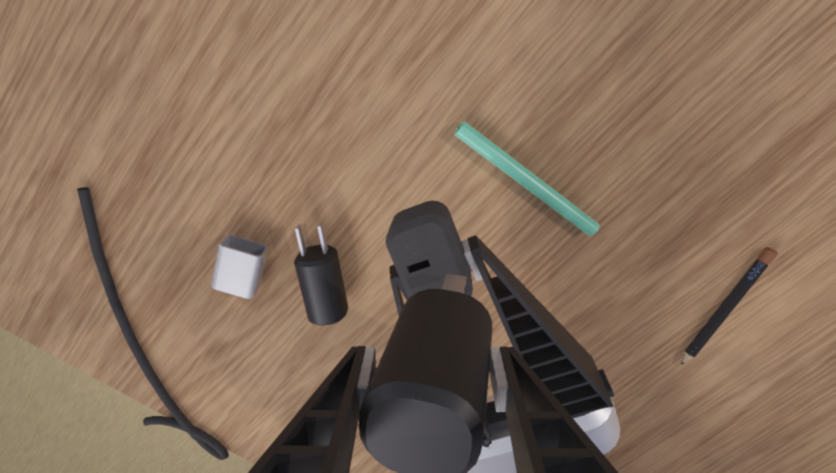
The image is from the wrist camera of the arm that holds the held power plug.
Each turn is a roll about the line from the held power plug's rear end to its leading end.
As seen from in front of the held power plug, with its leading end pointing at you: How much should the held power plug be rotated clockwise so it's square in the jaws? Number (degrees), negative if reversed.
6

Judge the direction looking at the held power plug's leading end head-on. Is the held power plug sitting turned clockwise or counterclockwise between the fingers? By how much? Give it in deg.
counterclockwise, 6°

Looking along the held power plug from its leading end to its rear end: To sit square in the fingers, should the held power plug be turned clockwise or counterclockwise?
clockwise

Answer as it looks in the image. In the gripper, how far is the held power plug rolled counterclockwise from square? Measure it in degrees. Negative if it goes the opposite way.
-6
